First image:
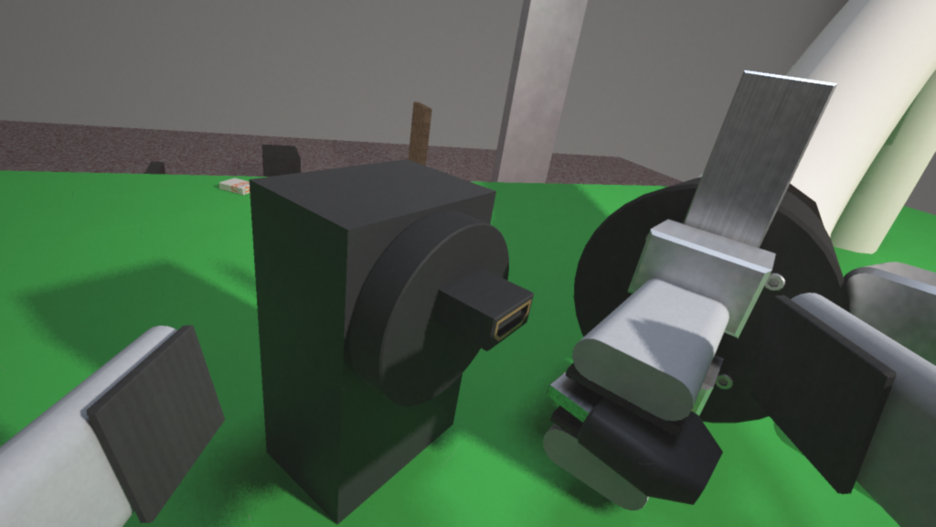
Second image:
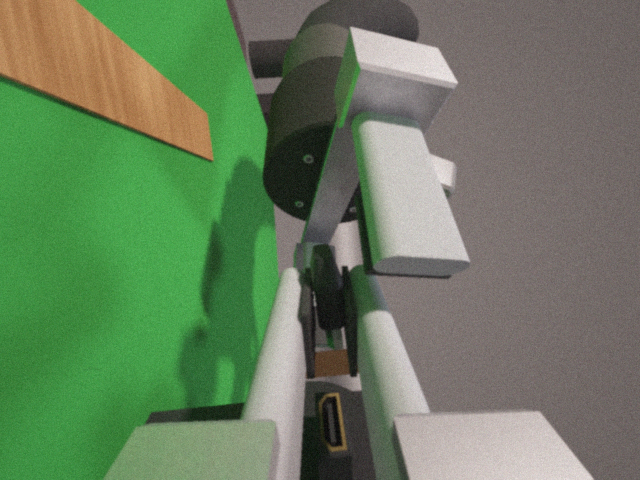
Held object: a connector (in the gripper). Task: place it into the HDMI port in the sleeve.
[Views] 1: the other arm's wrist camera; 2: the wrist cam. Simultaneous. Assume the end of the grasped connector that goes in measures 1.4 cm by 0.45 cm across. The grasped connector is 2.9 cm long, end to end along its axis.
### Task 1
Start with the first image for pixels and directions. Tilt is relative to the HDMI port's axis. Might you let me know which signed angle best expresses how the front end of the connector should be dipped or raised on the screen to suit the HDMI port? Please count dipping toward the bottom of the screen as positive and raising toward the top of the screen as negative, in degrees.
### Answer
+5.9°

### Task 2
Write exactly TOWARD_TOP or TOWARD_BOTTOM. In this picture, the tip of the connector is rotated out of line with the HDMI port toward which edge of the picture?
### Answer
TOWARD_TOP

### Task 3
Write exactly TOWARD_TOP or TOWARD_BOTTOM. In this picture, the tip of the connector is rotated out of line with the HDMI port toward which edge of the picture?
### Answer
TOWARD_TOP

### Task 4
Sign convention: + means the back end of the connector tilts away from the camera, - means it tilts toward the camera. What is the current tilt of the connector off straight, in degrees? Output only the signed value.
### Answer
-2.4

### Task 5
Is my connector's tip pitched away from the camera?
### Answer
Yes.

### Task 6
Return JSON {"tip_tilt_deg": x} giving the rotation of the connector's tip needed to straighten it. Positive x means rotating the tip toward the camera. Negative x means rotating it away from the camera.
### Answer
{"tip_tilt_deg": 2.4}

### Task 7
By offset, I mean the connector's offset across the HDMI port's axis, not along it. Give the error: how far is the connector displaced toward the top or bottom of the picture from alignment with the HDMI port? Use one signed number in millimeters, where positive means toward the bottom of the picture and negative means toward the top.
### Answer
+5.4 mm

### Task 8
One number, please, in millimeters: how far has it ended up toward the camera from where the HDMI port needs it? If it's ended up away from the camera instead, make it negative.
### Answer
+12.3 mm

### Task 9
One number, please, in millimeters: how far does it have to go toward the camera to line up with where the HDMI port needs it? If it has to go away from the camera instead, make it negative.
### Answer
-12.3 mm

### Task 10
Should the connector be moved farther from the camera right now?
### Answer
Yes
